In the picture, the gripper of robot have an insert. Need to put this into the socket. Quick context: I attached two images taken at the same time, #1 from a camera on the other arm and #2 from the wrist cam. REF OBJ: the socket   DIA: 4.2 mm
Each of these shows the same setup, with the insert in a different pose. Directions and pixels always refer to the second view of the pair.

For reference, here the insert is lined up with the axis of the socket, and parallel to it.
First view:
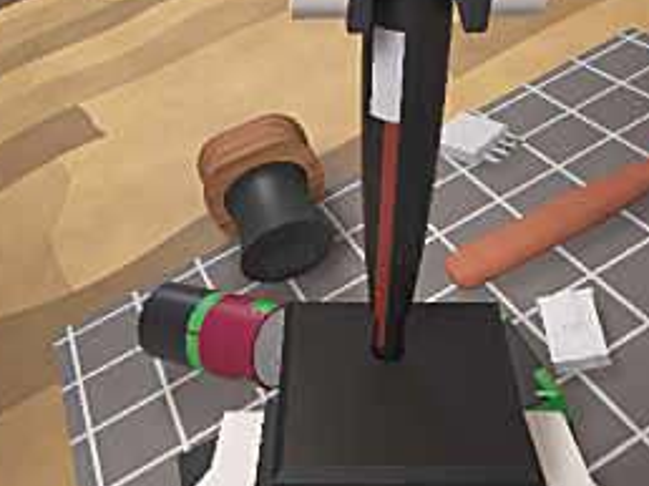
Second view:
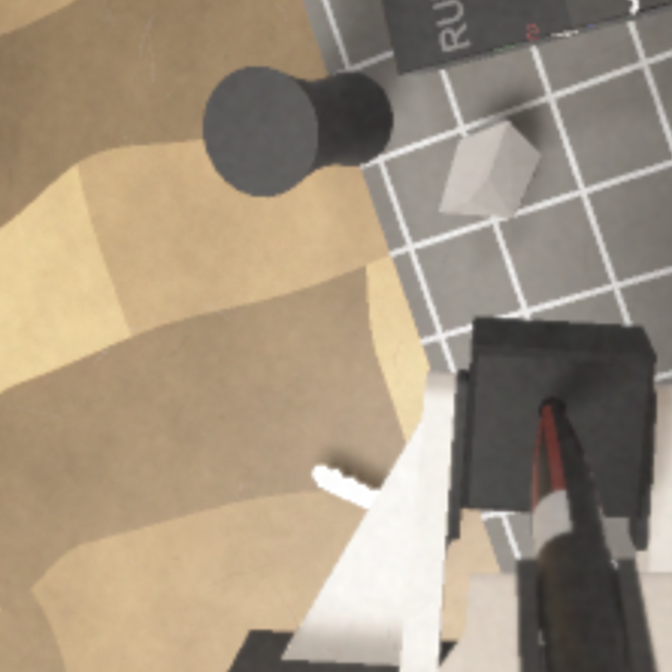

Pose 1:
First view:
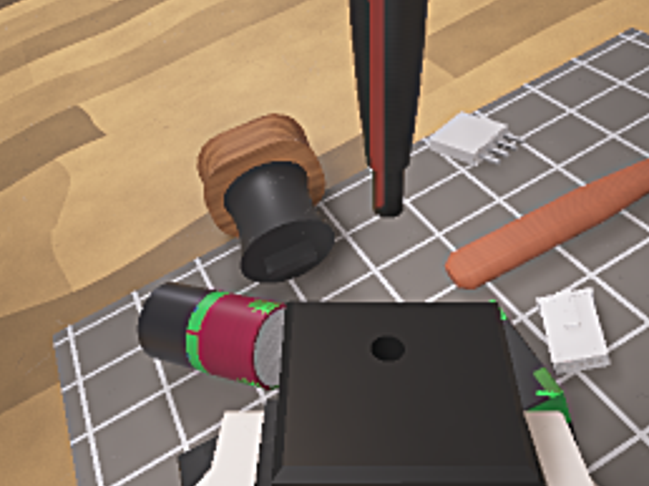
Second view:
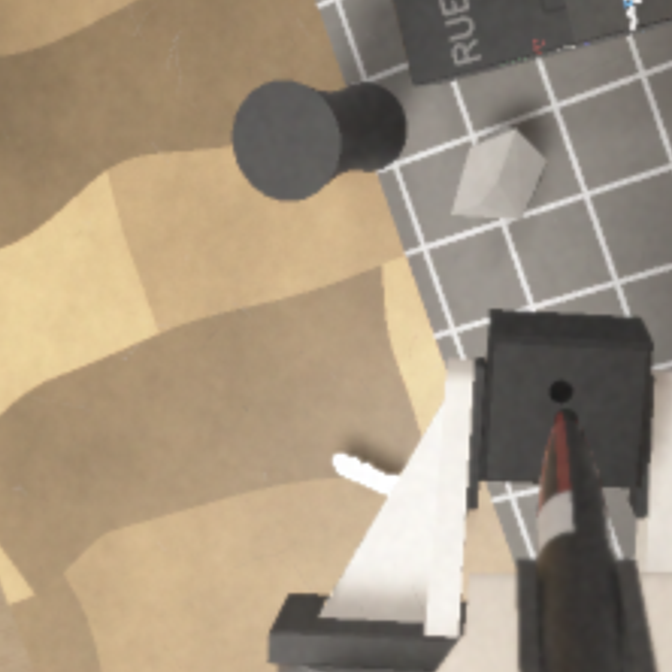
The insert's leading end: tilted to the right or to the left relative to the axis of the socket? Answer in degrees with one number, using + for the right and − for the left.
+2
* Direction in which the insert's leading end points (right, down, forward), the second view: [0.03, -0.13, 0.99]
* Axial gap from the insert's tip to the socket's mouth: 18.9 mm
